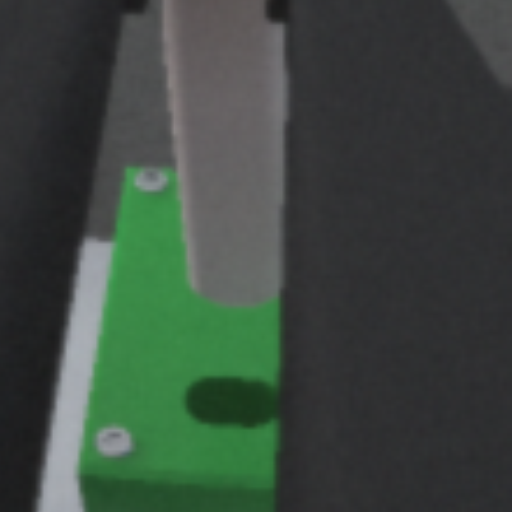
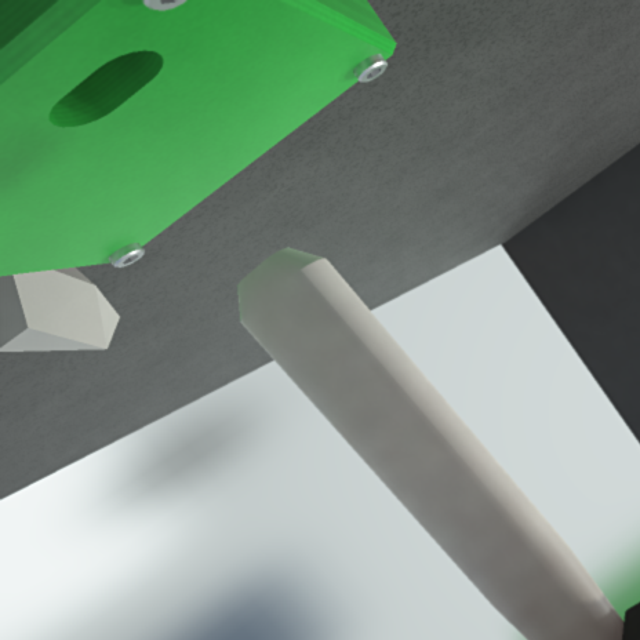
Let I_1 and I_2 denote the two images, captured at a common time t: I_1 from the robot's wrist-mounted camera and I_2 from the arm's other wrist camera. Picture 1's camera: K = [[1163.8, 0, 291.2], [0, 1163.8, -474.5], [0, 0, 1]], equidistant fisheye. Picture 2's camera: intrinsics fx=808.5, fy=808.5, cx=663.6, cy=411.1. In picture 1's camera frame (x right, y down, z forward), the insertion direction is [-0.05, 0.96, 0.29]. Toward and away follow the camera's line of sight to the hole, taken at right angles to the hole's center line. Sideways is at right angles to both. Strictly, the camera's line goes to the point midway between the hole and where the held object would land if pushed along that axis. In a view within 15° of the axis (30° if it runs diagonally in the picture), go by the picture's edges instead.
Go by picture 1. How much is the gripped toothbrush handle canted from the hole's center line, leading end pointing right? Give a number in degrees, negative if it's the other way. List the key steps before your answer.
Leading end at (240, 292)
50 mm back along its center line: (225, 64)
If it were straight, that would be at (249, 66)
The difference has a component of 24.4 px left
At about 8.03 px/mm, that's 24.4 / 8.03 = 3.0 mm
Its rear end leans asin(3.0 / 50) = 3° that way, so its leading end points right
Final answer: 3
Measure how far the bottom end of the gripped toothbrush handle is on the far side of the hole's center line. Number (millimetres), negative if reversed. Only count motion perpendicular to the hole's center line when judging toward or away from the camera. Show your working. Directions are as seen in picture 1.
Picture 1: leading end at (240, 292), hole at (232, 401)
Picture 2: leading end at (263, 267), hole at (107, 89)
Let g be the gap along the axis, d the offset away from picture 1's camera, and s the offset to the right in picture 1
s ≈ 0.5 mm
In picture 1 it looks 17.6 mm out along the axis: 0.5 g + 0.86 d = 17.6
In picture 2 it looks 26.1 mm out along the axis: 0.92 g + 0.34 d + 0.18 s = 26.1
Solving: g = 26.4 mm, d = 5.1 mm
Final answer: 5.1
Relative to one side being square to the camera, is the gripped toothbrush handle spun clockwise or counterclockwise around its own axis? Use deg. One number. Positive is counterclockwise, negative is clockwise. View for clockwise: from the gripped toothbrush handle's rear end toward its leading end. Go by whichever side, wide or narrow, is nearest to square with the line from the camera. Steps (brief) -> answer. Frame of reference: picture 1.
Across its leading end, its midline runs from (210, 292) to (269, 292)
Square to the camera, that would run from (210, 294) to (269, 291)
So it's rolled about 4° clockwise
Final answer: -4
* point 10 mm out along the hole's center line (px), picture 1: (233, 372)
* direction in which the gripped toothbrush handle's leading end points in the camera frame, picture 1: [0.01, 0.96, 0.28]
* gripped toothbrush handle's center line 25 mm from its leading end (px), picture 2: (386, 408)
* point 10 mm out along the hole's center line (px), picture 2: (162, 160)
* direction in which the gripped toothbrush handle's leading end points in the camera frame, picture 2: [-0.60, -0.77, -0.20]
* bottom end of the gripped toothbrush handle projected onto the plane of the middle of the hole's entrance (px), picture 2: (131, 96)
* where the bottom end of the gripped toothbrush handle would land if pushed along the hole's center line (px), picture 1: (236, 377)
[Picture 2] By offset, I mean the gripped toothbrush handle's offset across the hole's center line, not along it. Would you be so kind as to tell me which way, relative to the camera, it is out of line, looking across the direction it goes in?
Away from the camera
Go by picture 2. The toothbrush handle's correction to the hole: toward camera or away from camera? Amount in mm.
Toward camera, 4.7 mm.
